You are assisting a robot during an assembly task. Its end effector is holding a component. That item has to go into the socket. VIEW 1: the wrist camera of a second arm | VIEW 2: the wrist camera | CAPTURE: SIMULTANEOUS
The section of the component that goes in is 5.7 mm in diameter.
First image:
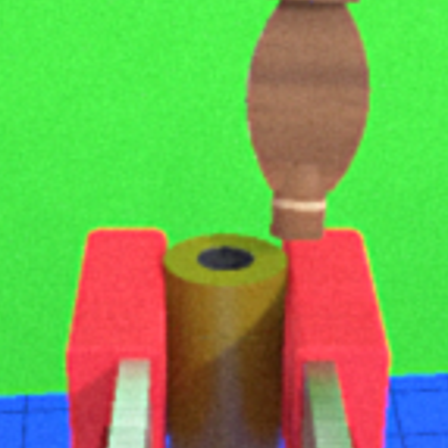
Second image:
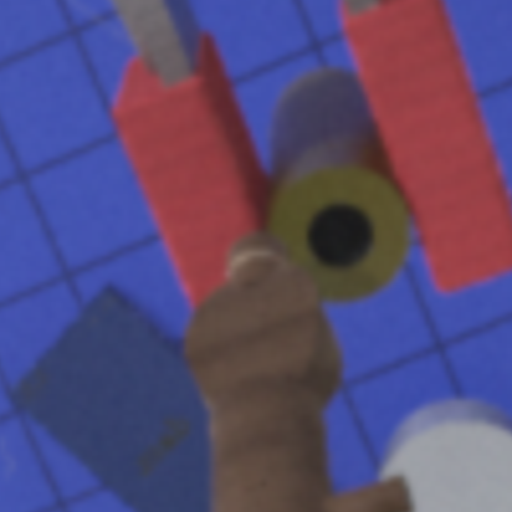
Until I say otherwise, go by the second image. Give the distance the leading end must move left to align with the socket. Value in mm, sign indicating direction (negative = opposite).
-7.7

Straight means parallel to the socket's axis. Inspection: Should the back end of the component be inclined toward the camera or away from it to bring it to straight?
The back end should be inclined 15° toward the camera.

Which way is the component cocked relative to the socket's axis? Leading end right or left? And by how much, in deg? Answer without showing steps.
2° left
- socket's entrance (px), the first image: (225, 258)
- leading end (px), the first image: (296, 237)
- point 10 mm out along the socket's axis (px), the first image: (226, 173)
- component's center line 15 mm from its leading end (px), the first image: (306, 94)
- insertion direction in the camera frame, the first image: [0.00, 0.89, 0.46]
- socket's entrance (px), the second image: (340, 236)
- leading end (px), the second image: (258, 256)
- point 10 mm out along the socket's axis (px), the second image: (343, 271)
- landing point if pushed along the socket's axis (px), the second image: (258, 244)
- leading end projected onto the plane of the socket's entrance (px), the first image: (295, 266)

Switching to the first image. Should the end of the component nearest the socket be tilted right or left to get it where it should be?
right
